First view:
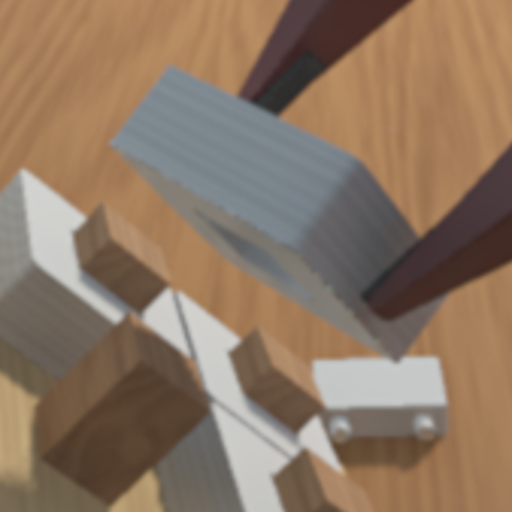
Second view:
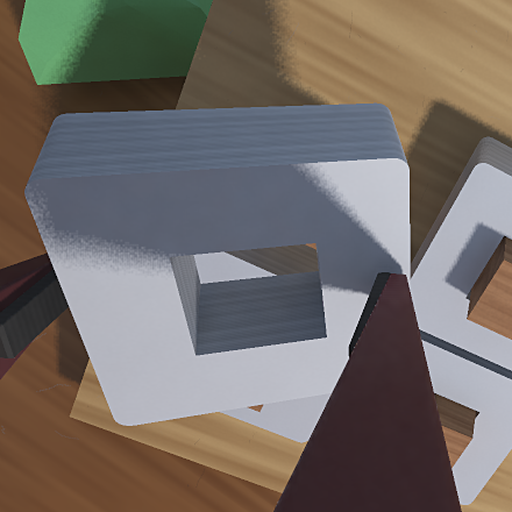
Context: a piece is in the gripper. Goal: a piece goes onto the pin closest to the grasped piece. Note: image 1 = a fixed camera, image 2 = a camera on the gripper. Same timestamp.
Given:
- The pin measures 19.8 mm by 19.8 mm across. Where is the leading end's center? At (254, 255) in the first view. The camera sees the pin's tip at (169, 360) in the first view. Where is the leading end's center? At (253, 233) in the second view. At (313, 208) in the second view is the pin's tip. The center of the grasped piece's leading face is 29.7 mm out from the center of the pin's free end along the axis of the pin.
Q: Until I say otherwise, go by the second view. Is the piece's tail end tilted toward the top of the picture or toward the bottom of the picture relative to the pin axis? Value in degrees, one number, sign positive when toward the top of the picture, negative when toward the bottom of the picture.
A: -11
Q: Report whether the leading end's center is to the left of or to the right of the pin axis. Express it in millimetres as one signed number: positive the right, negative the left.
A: -1.5
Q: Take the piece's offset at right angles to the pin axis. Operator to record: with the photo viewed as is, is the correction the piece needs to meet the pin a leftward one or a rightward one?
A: Rightward
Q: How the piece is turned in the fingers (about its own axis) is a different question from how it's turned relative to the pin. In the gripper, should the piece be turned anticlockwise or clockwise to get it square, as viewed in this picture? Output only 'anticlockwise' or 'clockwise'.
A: anticlockwise
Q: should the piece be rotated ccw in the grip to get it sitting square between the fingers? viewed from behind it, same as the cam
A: yes
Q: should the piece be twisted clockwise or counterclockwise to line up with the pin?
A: clockwise
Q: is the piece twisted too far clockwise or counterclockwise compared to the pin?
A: counterclockwise
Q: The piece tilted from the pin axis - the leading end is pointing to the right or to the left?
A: Left
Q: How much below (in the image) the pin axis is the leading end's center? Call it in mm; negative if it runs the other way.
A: -8.4
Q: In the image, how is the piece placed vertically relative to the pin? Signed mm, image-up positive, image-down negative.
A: +8.4 mm
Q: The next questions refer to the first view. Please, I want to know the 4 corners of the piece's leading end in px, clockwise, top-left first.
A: (104, 141), (292, 249), (401, 368), (225, 259)
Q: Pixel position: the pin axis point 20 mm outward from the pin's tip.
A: (237, 294)
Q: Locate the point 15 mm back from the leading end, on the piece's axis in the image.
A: (299, 194)
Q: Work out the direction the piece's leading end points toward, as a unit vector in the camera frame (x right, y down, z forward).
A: [-0.60, 0.80, -0.08]
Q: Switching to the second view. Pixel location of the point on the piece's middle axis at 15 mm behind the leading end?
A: (254, 283)
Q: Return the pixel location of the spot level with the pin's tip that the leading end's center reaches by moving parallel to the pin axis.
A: (300, 174)
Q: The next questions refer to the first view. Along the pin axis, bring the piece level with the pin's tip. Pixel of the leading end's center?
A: (150, 357)
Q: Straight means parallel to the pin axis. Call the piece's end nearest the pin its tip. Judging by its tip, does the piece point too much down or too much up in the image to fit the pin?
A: down
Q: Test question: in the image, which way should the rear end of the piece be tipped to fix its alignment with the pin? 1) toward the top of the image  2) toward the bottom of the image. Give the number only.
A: 2
